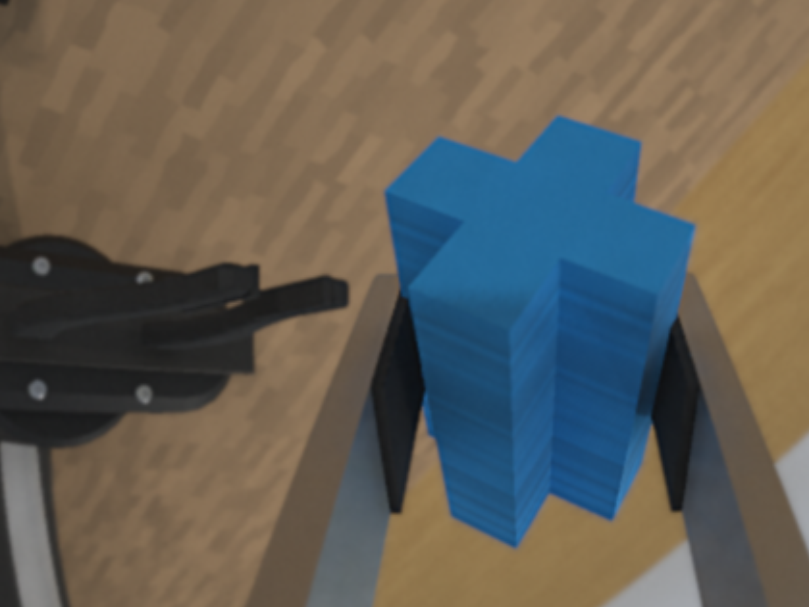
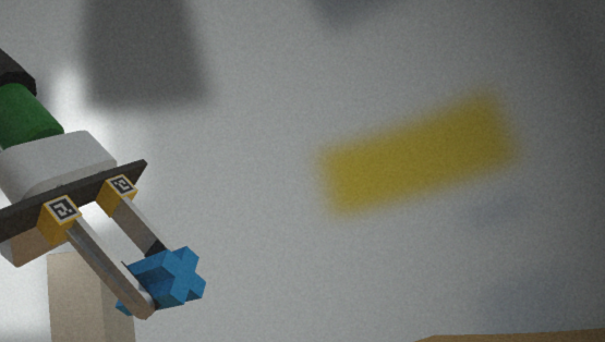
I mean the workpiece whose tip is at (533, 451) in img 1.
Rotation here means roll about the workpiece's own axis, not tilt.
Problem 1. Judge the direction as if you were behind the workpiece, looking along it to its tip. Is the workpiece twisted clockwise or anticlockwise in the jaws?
clockwise
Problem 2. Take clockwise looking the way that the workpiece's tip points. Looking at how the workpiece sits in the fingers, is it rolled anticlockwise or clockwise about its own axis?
clockwise
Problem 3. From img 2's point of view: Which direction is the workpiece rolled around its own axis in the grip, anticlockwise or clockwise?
anticlockwise
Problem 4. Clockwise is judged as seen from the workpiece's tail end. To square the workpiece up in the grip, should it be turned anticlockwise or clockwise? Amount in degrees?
28° anticlockwise
